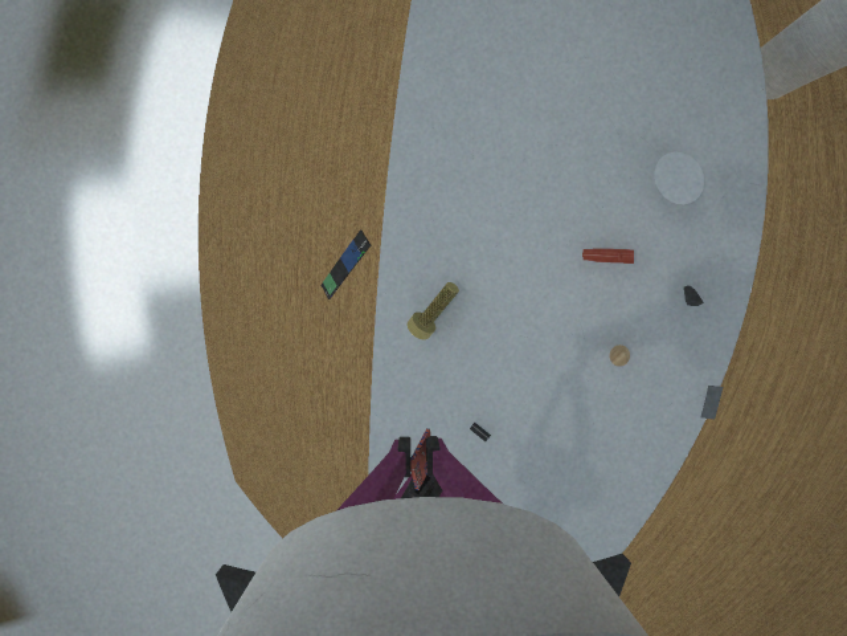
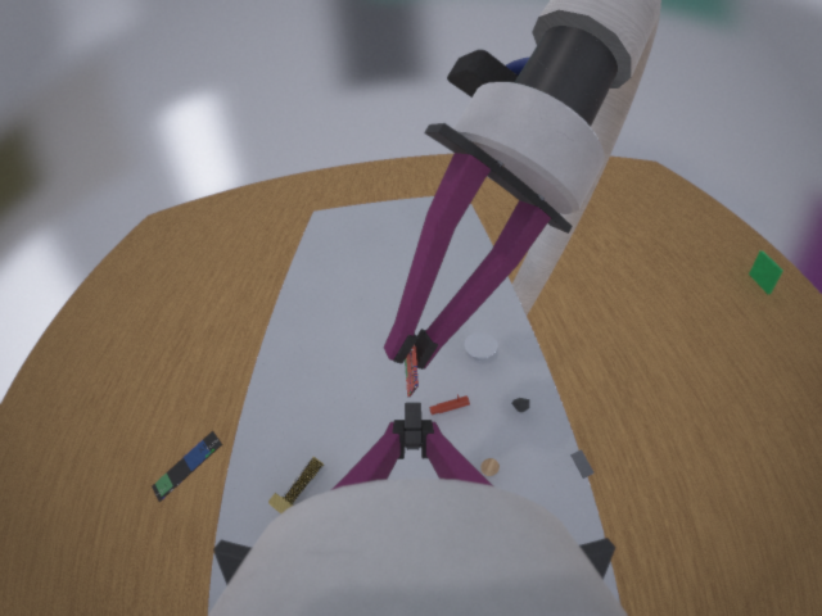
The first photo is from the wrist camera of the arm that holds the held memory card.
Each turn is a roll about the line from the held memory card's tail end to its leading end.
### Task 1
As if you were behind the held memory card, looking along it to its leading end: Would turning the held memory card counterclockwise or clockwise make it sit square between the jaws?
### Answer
counterclockwise
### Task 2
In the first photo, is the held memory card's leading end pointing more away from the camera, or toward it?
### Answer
away
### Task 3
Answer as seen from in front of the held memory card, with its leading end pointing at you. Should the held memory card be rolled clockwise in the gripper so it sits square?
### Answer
yes
